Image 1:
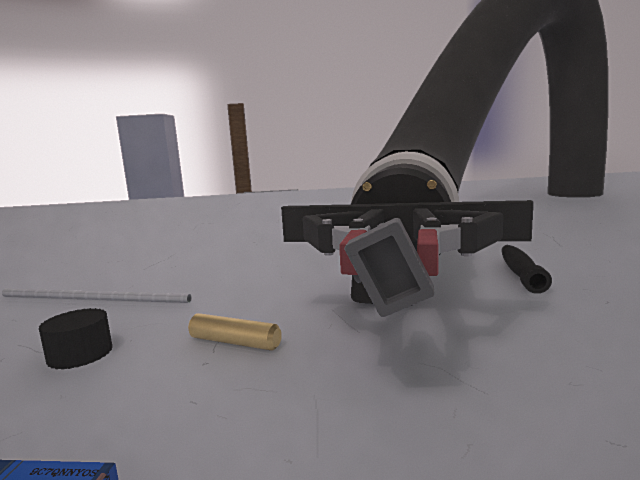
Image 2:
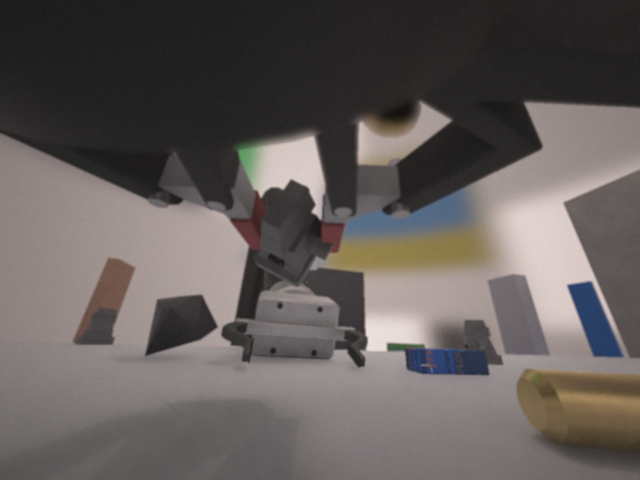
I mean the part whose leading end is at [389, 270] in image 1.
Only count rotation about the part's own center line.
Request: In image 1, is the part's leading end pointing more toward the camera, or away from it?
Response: toward
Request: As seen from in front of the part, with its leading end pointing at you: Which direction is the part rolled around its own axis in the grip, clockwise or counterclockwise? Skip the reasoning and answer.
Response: counterclockwise
